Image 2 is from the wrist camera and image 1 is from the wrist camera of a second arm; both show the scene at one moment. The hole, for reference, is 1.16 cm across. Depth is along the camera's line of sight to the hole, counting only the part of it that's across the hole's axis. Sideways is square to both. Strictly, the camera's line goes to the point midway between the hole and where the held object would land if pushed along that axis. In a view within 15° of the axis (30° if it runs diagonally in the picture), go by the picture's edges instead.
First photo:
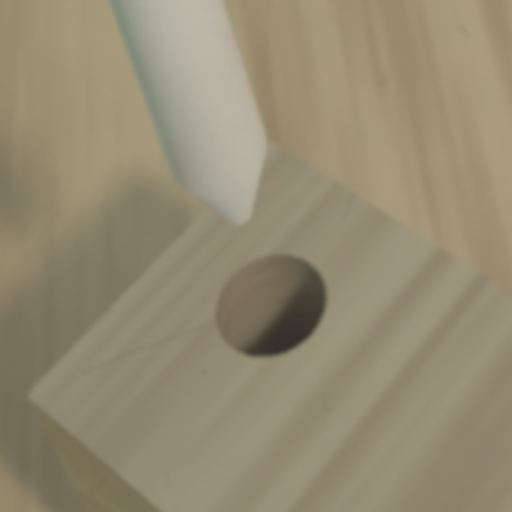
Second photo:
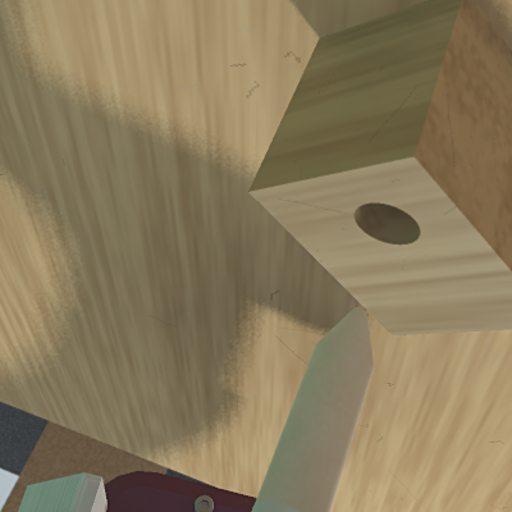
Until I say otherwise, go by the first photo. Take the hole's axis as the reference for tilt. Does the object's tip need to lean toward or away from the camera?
It needs to lean away from the camera.
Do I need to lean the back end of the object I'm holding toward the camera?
Yes.
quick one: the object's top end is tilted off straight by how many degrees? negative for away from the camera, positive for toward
-7°
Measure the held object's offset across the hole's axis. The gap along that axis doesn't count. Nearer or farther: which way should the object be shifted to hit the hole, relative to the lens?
Farther
